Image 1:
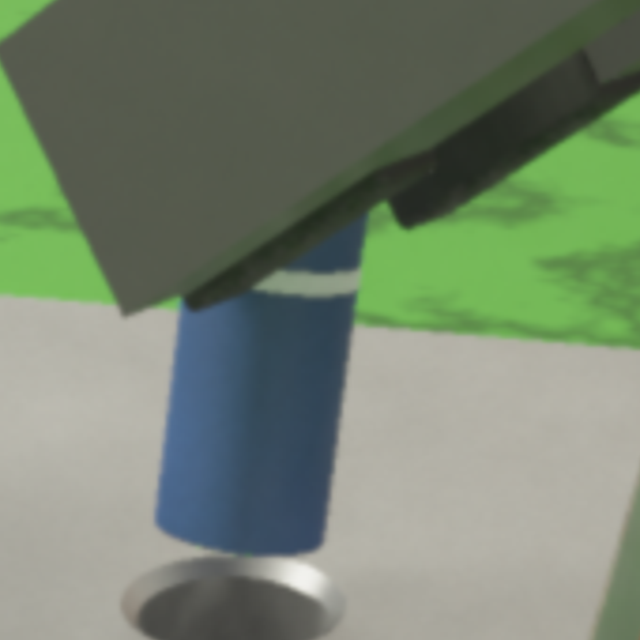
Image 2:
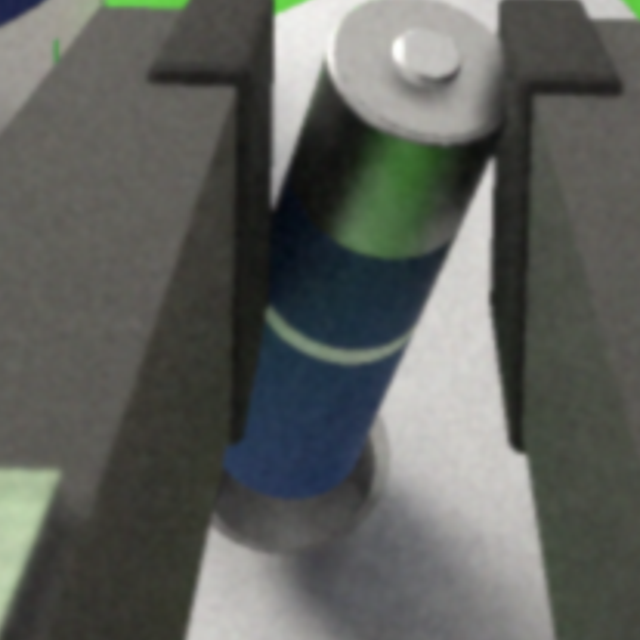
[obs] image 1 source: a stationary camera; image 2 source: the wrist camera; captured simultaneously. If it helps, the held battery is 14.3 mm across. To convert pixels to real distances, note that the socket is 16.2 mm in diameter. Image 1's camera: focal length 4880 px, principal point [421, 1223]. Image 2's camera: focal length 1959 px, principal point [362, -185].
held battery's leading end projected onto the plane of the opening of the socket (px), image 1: [238, 607]
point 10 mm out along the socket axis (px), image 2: [285, 399]
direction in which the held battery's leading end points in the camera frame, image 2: [-0.23, 0.73, 0.65]
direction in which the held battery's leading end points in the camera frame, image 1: [-0.14, 0.92, 0.37]
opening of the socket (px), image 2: [287, 455]
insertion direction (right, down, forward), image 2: [-0.01, 0.72, 0.70]
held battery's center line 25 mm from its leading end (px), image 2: [347, 264]
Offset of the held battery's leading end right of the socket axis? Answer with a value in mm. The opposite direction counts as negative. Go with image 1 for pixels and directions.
0
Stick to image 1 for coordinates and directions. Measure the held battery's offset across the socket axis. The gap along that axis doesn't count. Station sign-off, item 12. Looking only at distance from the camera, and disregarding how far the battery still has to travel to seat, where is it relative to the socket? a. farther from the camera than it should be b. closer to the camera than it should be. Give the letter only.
b
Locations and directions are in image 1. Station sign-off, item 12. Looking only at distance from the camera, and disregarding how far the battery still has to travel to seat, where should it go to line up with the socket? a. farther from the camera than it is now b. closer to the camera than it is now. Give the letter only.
a
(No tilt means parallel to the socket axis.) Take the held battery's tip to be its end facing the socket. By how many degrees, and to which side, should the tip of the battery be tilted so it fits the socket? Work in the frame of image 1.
7° to the right
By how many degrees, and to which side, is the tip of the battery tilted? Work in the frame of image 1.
7° to the left
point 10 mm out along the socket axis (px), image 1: [233, 494]
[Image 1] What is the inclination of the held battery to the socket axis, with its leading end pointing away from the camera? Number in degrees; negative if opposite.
-11
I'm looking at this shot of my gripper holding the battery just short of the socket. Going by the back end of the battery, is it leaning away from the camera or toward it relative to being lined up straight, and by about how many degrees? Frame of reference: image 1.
Away from the camera, 11°
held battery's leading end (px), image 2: [283, 427]
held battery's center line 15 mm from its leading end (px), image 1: [261, 357]
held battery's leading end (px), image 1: [238, 535]
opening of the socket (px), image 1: [233, 604]
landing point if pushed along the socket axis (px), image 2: [285, 463]
